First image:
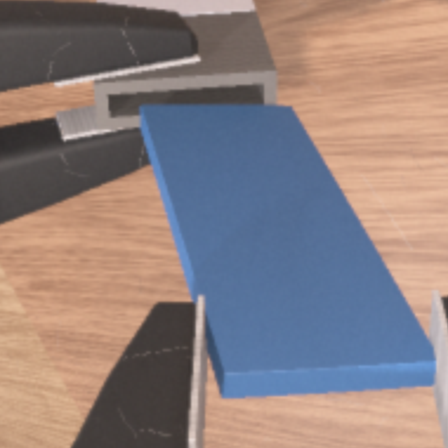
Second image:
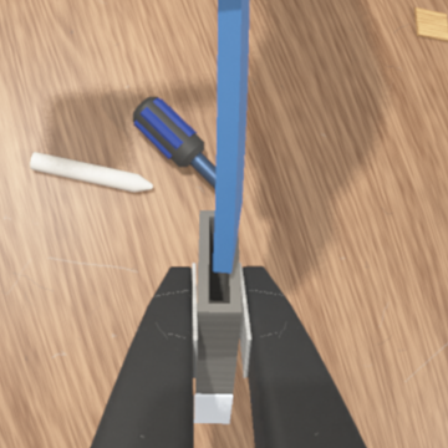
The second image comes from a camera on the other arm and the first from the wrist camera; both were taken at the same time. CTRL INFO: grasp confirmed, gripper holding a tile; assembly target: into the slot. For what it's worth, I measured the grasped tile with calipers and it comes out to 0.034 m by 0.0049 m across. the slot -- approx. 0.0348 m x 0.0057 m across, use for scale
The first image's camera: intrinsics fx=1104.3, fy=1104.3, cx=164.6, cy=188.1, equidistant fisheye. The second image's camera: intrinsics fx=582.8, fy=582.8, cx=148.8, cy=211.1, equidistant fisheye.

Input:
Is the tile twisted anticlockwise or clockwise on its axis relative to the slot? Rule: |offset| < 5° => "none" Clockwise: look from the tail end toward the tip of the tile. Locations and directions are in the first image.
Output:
Clockwise

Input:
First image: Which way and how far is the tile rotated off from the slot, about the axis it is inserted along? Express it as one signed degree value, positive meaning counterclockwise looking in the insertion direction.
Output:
-7°

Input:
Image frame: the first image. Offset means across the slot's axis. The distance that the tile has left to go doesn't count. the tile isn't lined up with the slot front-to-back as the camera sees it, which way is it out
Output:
back, away from the camera

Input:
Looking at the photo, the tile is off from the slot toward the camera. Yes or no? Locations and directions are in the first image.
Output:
No

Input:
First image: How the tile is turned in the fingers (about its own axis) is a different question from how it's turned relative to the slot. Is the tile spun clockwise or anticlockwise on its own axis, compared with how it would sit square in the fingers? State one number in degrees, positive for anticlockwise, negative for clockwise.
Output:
-7

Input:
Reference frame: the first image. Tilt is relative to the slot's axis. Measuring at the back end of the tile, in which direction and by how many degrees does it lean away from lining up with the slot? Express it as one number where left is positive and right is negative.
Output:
-6°

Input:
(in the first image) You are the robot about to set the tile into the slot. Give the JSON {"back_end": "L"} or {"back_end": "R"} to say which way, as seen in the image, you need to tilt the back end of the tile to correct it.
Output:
{"back_end": "L"}

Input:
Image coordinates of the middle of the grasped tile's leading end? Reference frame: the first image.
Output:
(216, 114)

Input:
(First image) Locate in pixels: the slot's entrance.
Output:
(186, 100)

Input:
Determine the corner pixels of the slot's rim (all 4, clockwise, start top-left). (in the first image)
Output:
(107, 94), (263, 83), (264, 106), (109, 117)

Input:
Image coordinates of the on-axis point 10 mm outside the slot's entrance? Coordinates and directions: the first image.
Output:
(189, 119)

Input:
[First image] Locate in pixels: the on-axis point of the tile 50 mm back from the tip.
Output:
(267, 228)

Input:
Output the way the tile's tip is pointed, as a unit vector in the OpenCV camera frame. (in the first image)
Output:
[-0.15, -0.47, 0.87]

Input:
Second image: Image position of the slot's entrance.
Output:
(218, 256)

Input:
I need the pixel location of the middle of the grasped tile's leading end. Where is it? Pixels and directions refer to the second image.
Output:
(229, 235)

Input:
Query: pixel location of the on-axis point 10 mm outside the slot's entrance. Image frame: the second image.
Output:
(220, 230)

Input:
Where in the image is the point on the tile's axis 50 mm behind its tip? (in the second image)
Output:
(234, 67)

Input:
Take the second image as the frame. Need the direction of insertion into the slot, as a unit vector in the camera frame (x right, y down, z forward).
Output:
[0.05, 0.77, 0.64]

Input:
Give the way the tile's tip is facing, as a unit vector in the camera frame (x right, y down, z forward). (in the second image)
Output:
[0.04, 0.83, 0.55]

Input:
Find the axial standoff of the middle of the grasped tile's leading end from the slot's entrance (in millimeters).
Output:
2.5 mm

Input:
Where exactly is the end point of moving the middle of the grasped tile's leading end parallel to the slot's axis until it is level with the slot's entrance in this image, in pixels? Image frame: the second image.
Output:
(228, 241)

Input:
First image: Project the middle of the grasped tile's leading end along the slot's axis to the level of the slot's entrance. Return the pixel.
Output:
(215, 110)

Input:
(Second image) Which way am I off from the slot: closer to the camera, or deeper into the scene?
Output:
Deeper into the scene.

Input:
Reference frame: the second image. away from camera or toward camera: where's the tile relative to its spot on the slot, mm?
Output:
away from camera, 6.4 mm
